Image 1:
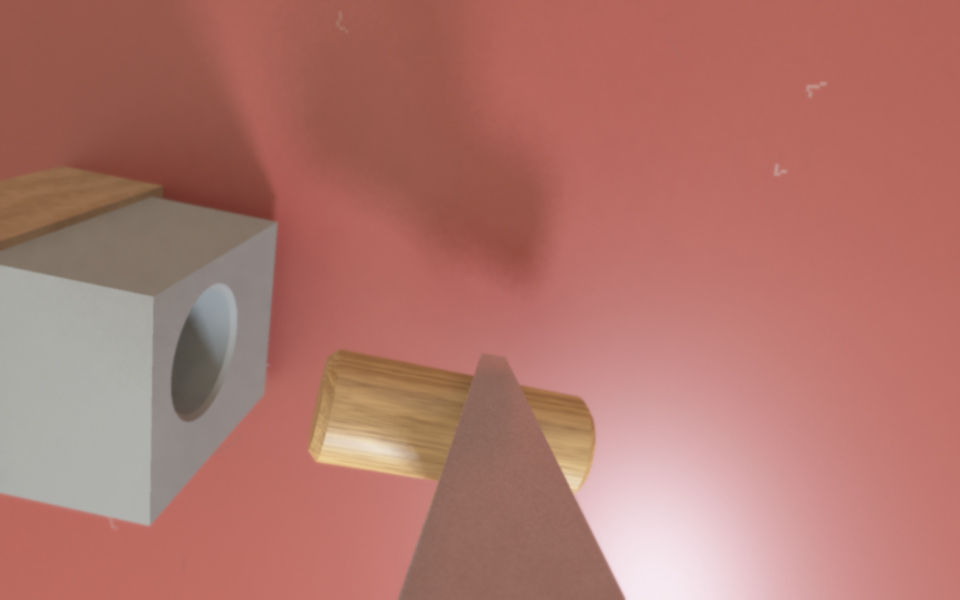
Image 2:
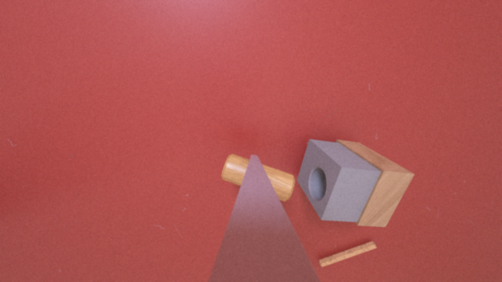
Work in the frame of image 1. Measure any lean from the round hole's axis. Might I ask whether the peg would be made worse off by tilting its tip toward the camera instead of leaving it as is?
Yes
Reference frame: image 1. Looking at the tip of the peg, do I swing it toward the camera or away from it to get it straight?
Away
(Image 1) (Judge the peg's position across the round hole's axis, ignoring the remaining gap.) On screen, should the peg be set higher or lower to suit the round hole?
higher
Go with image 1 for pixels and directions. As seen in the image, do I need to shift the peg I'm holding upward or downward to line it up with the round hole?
upward
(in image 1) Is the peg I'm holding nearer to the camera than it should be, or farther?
It's nearer than it should be.
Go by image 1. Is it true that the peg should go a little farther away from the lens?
Yes
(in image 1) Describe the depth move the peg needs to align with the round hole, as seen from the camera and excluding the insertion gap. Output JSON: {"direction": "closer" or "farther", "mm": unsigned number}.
{"direction": "farther", "mm": 10.1}
